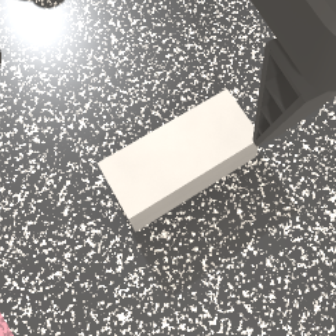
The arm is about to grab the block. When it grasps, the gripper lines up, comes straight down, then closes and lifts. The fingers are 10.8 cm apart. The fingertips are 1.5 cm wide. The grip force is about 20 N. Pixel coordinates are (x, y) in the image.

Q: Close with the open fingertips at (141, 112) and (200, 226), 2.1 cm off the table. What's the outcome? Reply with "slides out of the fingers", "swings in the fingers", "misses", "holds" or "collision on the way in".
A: holds
